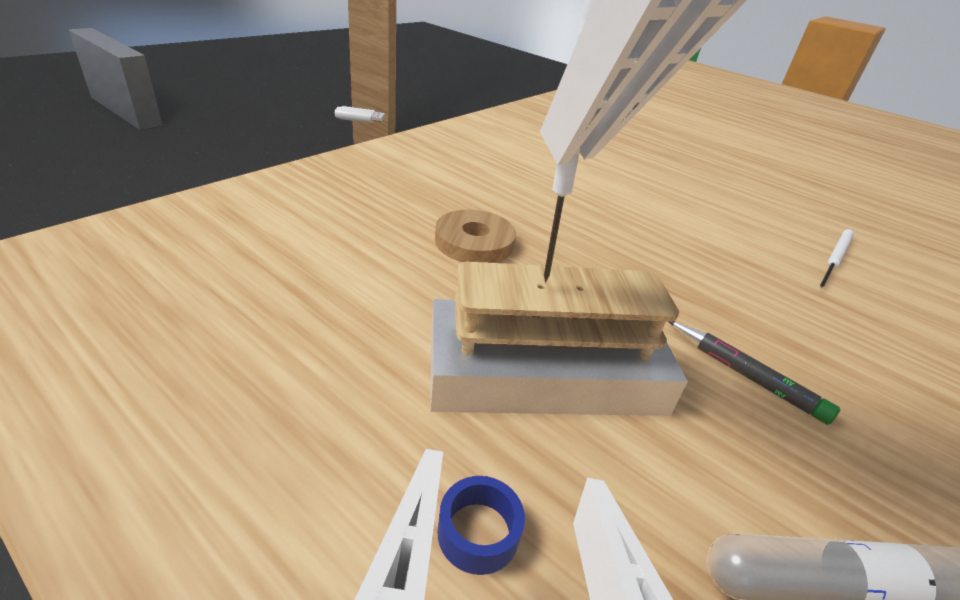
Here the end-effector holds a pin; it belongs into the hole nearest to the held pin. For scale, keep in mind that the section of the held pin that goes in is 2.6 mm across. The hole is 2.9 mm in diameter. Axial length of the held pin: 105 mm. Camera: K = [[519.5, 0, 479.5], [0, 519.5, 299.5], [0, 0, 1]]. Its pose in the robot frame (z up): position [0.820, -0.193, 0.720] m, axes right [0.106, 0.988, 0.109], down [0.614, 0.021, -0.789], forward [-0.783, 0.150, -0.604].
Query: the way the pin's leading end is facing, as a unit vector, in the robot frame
[-0.02, 0.04, -1.00]
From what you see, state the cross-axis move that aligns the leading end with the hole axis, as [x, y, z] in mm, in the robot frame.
[-2.0, -0.5, 0.0]
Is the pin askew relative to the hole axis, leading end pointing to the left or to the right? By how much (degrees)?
2.0 degrees right
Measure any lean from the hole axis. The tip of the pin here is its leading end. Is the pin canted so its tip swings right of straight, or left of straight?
Right
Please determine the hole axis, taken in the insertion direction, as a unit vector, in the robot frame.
[0.00, 0.00, -1.00]
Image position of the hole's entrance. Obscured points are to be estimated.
[541, 286]
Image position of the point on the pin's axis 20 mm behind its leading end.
[553, 241]
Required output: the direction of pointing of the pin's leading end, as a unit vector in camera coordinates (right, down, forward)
[-0.07, 0.78, 0.63]
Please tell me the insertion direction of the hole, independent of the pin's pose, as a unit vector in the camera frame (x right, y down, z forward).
[-0.11, 0.79, 0.60]
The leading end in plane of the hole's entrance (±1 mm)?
No
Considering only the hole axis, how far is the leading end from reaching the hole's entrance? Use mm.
3.4 mm
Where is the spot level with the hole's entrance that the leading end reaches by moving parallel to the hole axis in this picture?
[543, 289]
